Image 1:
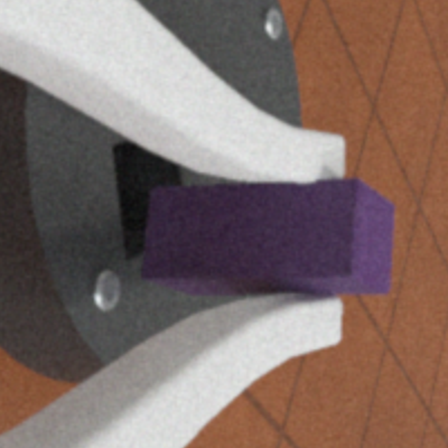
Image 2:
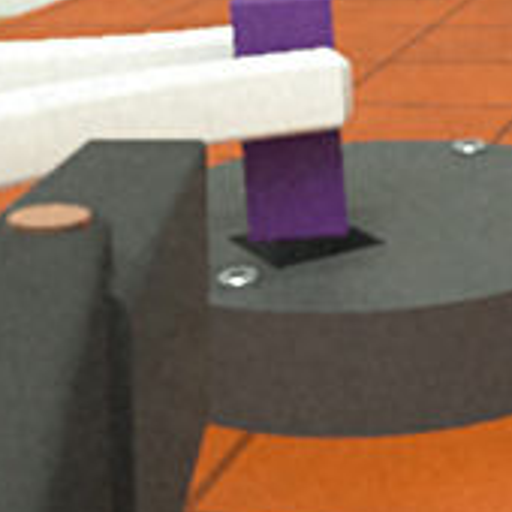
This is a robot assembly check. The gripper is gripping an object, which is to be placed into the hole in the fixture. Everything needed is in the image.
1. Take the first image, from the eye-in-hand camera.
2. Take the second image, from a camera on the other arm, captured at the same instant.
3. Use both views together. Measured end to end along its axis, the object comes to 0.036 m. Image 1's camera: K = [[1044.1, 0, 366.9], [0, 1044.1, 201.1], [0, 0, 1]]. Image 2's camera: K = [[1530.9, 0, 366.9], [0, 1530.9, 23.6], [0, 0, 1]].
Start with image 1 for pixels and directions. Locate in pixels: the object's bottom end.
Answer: (168, 242)
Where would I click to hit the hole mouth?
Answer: (151, 191)
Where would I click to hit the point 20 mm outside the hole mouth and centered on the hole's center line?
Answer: (260, 192)
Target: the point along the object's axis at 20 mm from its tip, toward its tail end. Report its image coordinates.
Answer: (280, 240)
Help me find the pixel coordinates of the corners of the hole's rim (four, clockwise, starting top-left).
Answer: (111, 144), (175, 126), (187, 232), (125, 261)
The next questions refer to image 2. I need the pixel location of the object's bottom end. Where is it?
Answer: (299, 228)
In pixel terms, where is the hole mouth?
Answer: (304, 240)
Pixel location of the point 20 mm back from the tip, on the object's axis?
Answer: (289, 96)
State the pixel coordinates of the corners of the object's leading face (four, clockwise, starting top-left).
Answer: (257, 220), (341, 213), (343, 236), (254, 243)
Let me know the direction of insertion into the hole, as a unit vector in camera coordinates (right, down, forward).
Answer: [0.06, 0.98, 0.19]
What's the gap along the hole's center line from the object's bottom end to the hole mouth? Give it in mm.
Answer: 5 mm
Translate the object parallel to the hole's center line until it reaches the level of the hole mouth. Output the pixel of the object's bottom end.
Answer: (301, 259)
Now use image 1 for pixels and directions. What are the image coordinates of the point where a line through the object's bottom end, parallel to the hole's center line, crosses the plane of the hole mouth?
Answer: (142, 241)
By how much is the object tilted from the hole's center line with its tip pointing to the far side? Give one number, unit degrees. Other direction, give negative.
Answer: 0
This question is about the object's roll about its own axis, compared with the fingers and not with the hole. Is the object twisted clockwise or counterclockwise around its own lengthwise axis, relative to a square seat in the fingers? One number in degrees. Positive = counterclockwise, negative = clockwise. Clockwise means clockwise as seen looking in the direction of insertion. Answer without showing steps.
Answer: -14
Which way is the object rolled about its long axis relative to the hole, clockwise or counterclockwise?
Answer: clockwise
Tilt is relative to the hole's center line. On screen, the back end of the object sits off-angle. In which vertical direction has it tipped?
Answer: Up
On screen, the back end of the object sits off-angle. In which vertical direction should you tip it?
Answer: Down
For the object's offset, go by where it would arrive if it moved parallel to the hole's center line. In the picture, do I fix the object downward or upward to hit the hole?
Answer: Fix it upward in the picture.
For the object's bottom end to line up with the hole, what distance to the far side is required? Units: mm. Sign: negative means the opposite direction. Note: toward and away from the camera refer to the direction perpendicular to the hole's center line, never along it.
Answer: +2
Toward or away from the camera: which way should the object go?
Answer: Away from the camera
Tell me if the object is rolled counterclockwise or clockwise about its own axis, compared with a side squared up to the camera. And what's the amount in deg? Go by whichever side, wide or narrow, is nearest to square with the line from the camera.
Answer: 13° clockwise
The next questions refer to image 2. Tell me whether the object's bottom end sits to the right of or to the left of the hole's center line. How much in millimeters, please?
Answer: 1 mm left
